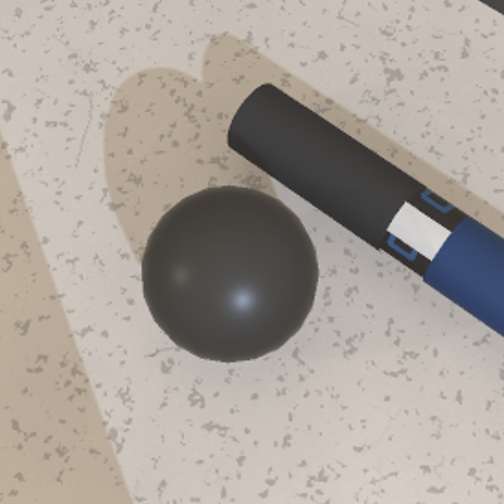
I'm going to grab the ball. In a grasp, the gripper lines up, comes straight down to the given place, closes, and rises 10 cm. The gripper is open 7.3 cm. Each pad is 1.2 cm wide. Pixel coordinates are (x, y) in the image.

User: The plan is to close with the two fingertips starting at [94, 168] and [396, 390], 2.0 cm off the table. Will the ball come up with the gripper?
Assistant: Yes
